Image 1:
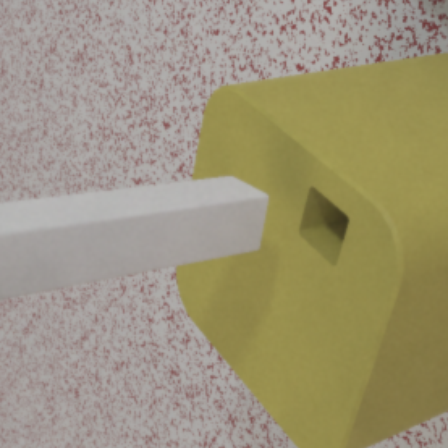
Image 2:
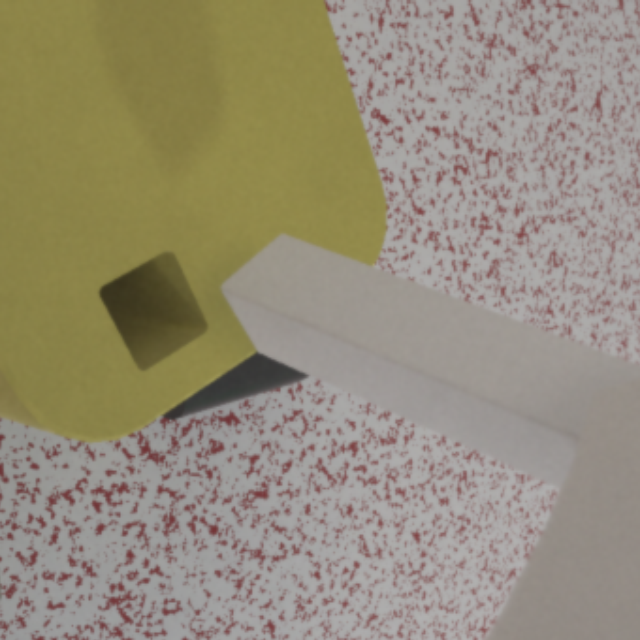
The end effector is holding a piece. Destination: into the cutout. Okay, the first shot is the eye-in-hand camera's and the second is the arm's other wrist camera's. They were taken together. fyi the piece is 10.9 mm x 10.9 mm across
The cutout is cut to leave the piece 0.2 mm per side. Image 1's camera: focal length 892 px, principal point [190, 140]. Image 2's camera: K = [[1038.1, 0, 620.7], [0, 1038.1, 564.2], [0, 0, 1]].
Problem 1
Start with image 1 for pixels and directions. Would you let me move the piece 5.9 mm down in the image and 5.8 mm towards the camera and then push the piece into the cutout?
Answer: No. Swing the piece's tail end 3 deg down in the image and 9 deg away from the camera, pivoting on its leading end. Twist it 11 deg clockwise, as seen from its tail end. Then make that move, and slide it straight in.
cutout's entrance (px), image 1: [322, 226]
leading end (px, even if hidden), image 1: [246, 212]
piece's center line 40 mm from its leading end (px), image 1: [57, 241]
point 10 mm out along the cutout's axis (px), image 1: [280, 237]
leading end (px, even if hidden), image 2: [268, 292]
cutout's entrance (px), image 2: [156, 310]
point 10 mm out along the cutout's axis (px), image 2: [207, 320]
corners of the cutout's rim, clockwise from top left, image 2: [96, 289], [171, 247], [210, 329], [140, 373]
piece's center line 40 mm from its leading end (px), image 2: [516, 394]
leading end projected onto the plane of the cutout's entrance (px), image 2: [208, 283]
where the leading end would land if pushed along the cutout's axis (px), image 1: [296, 200]
